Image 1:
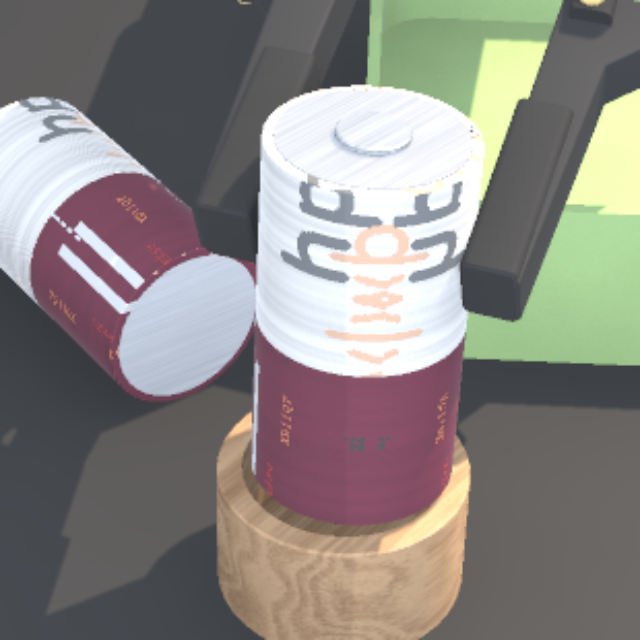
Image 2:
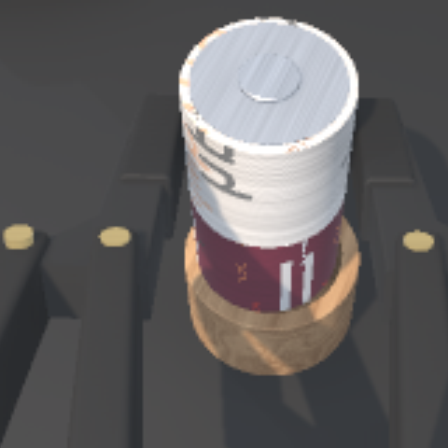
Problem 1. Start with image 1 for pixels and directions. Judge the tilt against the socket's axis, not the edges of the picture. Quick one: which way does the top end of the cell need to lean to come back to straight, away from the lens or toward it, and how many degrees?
Toward the lens, 4°
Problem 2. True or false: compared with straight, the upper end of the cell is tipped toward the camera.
False
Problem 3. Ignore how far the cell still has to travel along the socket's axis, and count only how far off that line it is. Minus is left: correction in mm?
-1.2 mm
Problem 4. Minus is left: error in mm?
1.2 mm
